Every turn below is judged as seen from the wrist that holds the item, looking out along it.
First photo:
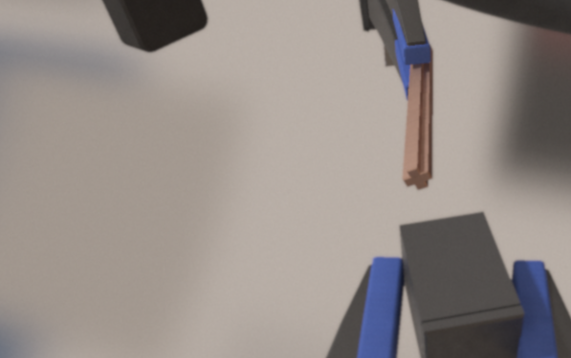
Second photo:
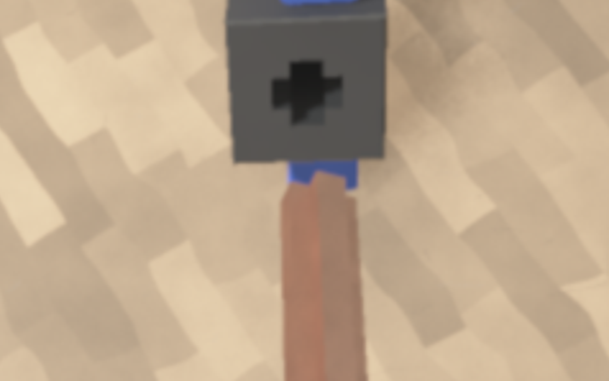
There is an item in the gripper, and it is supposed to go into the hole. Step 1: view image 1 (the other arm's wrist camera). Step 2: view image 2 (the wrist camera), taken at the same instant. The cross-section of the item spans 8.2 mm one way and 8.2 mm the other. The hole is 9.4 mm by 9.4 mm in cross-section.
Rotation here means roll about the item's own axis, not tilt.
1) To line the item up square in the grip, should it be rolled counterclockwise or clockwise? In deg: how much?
counterclockwise, 22 degrees
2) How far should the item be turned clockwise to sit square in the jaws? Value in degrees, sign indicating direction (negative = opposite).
-22
